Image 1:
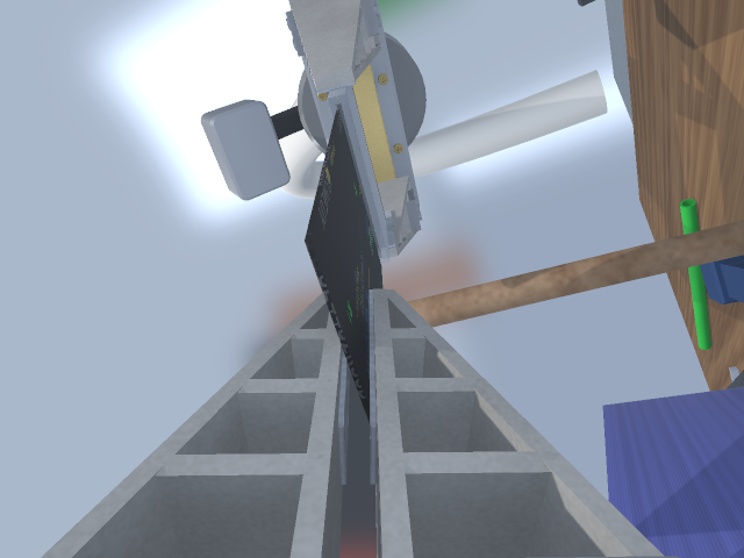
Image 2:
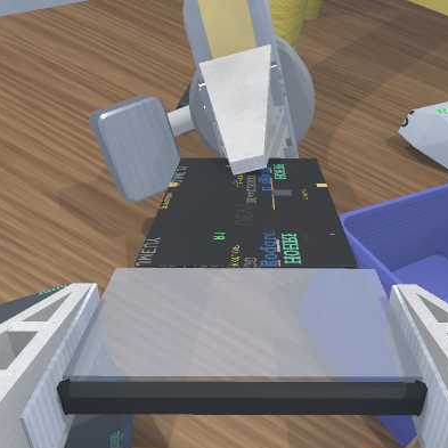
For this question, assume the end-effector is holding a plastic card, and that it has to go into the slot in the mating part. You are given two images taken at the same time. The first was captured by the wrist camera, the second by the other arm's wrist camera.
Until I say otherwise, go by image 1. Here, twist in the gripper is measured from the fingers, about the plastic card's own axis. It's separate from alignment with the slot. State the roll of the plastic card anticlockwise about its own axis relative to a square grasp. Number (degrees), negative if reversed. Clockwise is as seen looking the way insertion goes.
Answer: 14

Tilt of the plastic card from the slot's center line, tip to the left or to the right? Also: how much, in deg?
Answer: 0°
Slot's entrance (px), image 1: (361, 188)
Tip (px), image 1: (360, 194)
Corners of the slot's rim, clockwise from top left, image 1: (337, 108), (341, 107), (381, 255), (377, 256)
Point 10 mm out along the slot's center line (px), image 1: (360, 199)
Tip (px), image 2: (246, 266)
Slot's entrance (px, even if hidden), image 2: (245, 278)
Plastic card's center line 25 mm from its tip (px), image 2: (247, 223)
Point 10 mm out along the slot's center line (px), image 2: (246, 258)
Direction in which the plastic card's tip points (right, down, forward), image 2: [0.00, 0.51, -0.86]
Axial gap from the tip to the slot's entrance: 5.6 mm
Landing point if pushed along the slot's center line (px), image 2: (245, 278)
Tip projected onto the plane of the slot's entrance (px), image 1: (361, 188)
